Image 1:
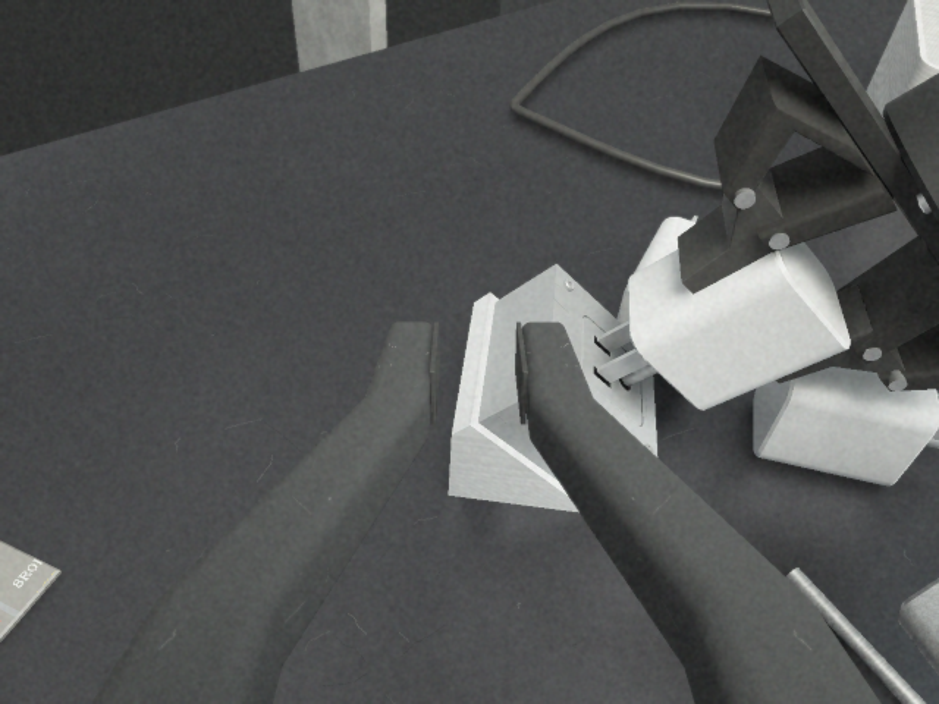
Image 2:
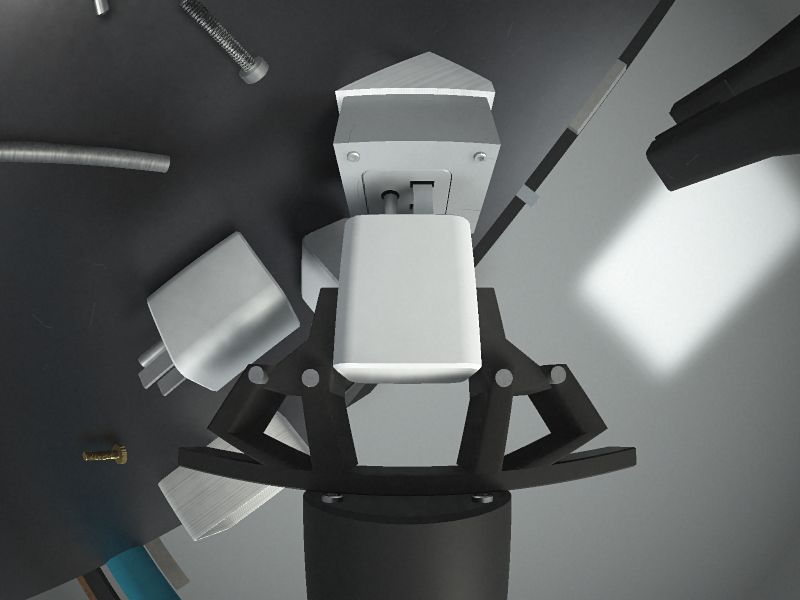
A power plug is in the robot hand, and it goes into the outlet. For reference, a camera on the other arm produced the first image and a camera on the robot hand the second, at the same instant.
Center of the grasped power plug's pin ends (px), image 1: (613, 369)
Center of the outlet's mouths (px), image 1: (612, 370)
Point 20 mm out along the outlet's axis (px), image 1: (668, 342)
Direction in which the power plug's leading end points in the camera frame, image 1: [-0.71, 0.42, 0.57]
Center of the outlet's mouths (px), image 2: (406, 195)
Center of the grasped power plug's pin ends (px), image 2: (407, 196)
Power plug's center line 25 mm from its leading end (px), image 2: (407, 258)
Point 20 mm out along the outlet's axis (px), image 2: (407, 243)
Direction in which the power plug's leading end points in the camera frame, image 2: [0.00, -0.93, 0.36]
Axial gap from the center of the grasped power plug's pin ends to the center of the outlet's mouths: 0.2 mm
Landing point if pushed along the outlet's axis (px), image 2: (407, 196)
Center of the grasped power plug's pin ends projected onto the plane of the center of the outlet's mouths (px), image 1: (612, 369)

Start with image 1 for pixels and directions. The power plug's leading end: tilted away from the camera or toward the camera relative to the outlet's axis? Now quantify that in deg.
Toward, 0.2 degrees

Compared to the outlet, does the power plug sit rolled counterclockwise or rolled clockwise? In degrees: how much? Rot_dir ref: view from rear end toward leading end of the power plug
0.0 degrees

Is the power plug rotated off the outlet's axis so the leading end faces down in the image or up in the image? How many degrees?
Up, 0.3 degrees

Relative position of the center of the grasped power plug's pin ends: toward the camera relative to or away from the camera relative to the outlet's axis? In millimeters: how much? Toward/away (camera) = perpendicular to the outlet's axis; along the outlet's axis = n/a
Away, 0.1 mm
